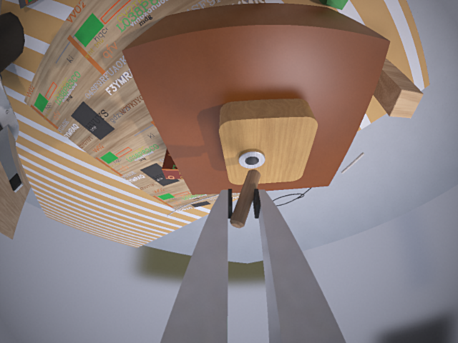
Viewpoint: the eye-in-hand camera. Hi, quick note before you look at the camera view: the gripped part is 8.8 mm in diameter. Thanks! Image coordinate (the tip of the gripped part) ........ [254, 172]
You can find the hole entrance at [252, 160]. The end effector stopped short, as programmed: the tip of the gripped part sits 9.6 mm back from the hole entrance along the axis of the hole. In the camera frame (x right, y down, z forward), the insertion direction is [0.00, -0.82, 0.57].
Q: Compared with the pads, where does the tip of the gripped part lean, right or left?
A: right
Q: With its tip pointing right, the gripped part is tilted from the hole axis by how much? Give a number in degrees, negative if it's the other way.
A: 19
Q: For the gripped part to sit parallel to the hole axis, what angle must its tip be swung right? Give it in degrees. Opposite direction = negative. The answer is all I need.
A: -19
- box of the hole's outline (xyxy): [244, 156, 259, 165]
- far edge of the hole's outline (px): [252, 165]
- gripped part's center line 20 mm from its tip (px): [246, 198]
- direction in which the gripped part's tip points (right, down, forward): [0.33, -0.78, 0.53]
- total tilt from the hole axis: 19°
